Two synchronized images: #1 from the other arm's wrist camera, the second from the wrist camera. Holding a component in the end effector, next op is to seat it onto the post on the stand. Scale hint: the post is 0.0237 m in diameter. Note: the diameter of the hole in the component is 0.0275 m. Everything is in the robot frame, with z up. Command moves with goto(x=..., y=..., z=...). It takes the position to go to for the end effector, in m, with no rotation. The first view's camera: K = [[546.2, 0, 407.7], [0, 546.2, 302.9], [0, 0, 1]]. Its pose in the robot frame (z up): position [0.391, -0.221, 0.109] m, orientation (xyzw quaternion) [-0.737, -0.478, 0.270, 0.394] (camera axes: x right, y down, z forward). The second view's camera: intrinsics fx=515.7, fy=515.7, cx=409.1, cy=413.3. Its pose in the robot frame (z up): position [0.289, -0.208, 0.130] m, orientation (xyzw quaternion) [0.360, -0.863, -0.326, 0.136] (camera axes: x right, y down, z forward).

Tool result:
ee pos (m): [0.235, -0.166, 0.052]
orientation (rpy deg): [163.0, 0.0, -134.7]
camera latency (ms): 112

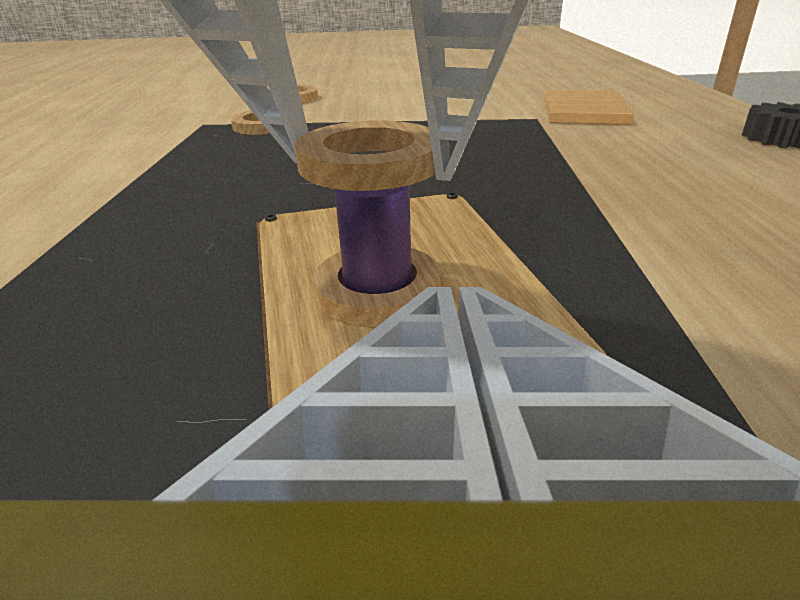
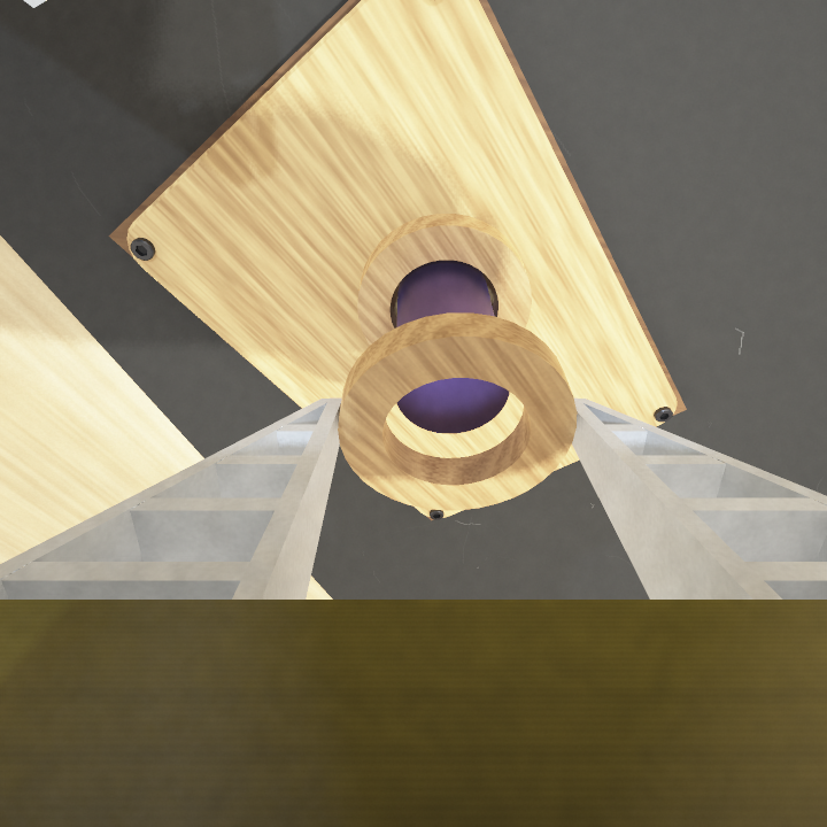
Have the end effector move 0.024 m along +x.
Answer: goto(x=0.259, y=-0.166, z=0.052)
